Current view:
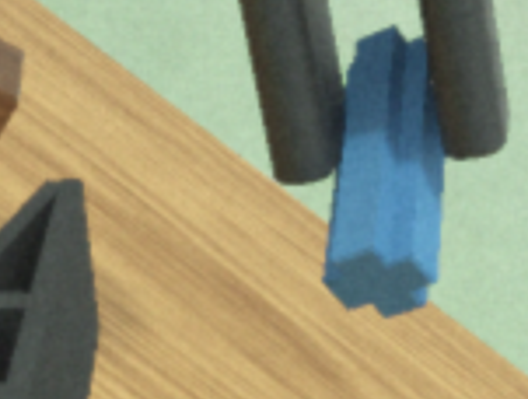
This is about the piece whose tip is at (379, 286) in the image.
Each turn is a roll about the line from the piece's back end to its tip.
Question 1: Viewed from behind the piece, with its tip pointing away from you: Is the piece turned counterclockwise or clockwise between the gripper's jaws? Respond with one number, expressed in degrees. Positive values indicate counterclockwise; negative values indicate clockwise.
-19

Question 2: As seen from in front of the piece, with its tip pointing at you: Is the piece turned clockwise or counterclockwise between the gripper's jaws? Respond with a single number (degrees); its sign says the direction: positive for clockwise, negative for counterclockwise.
-19

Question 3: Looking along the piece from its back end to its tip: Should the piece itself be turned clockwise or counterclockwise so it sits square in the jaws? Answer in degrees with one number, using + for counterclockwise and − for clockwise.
19

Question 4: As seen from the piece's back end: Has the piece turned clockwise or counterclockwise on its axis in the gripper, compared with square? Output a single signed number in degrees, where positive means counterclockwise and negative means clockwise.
-19
